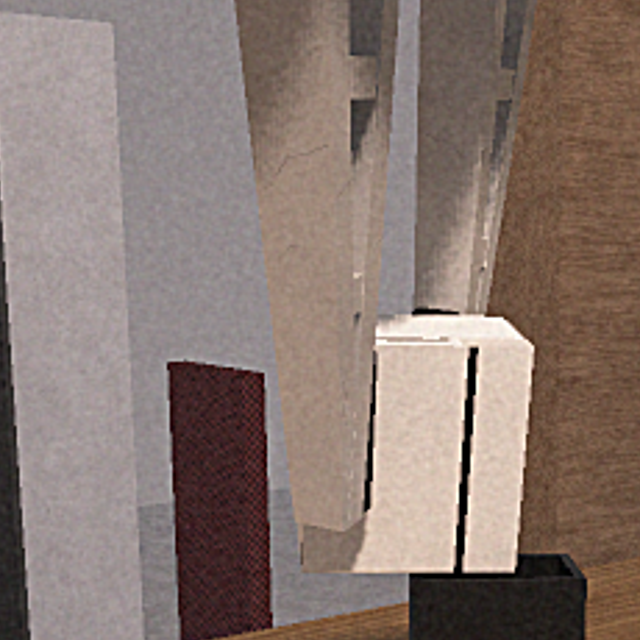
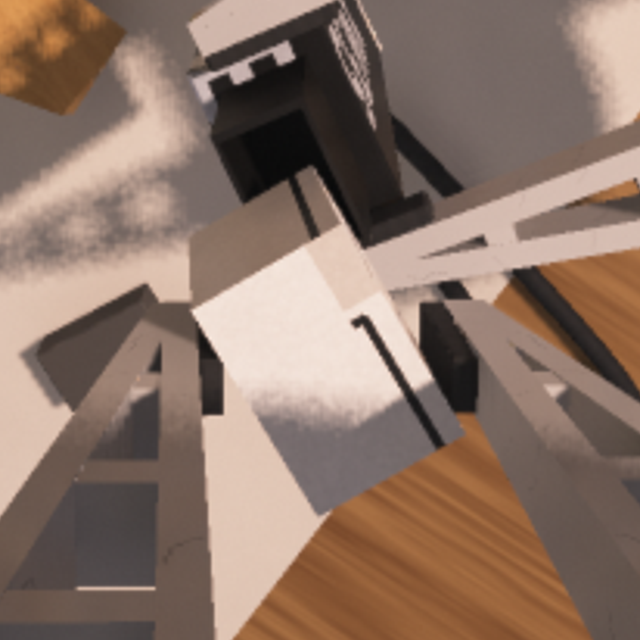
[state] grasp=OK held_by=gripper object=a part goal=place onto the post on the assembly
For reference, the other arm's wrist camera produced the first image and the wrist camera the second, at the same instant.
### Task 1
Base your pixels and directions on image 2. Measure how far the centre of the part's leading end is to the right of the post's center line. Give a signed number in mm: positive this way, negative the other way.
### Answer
1.9

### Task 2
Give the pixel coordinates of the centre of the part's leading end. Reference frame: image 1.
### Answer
[400, 546]

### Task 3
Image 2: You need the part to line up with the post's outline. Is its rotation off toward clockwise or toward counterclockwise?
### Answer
It's off toward counterclockwise.

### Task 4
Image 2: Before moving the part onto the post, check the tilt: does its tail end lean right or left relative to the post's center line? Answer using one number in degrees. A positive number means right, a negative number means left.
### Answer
6.3

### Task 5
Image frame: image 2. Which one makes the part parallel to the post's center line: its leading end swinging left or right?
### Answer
right

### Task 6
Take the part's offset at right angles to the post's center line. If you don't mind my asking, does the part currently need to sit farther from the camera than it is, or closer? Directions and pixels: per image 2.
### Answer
closer

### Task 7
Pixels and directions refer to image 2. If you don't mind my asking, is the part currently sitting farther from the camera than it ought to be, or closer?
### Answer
farther

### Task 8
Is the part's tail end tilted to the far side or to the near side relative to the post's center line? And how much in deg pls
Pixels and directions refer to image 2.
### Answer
6.4° to the near side

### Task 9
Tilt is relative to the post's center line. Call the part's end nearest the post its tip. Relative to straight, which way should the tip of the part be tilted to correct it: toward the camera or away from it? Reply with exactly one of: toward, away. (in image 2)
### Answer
toward

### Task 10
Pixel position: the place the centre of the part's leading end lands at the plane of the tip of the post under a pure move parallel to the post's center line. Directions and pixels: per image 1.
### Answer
[400, 560]

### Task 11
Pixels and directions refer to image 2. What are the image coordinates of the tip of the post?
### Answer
[291, 190]

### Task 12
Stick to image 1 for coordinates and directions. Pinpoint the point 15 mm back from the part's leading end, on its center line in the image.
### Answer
[406, 422]

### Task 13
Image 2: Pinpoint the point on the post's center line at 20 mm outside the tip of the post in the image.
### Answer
[285, 259]

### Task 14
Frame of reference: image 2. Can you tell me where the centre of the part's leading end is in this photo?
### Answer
[302, 288]

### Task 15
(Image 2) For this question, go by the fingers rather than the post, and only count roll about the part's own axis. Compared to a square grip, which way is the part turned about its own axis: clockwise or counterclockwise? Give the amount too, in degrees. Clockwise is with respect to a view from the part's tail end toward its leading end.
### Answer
30.4° counterclockwise

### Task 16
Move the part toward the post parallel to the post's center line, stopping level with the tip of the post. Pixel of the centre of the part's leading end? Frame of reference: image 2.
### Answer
[302, 282]

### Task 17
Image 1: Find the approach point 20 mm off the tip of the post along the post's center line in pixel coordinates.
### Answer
[495, 390]

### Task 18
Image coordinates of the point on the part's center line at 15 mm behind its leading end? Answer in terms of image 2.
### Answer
[316, 334]

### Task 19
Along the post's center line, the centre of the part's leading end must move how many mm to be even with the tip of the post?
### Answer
1.7 mm

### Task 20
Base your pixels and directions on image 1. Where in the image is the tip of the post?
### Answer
[493, 566]

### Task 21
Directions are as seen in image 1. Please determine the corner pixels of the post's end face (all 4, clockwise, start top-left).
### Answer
[408, 555], [568, 553], [586, 579], [413, 581]

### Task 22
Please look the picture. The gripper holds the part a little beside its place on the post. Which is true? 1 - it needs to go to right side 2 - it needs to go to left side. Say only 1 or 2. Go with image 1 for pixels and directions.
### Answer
1

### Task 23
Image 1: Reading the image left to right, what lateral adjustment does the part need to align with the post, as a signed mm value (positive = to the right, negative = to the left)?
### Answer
+10.7 mm
